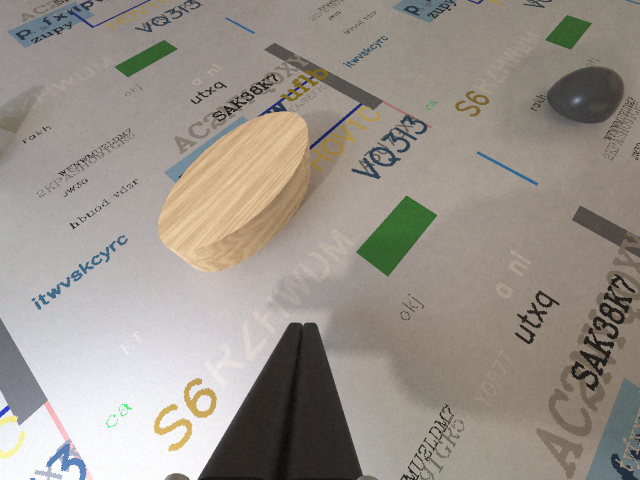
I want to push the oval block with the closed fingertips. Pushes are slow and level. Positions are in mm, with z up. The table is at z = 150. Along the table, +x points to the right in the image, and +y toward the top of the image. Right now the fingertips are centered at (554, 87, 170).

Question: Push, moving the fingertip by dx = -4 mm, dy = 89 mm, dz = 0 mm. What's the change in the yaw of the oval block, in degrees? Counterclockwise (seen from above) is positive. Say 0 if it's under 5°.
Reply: 13

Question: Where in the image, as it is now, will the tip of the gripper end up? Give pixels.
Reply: (301, 164)

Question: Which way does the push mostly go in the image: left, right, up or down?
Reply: up

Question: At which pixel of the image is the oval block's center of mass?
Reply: (247, 189)

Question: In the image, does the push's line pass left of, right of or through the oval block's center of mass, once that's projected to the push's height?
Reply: Right of it

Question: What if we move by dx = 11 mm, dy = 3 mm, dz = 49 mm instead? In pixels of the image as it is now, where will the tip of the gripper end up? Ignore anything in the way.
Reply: (331, 290)

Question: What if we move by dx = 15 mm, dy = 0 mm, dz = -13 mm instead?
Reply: (336, 332)

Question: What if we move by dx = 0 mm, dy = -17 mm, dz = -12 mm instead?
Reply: (304, 373)

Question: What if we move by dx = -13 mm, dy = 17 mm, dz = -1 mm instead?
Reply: (275, 290)
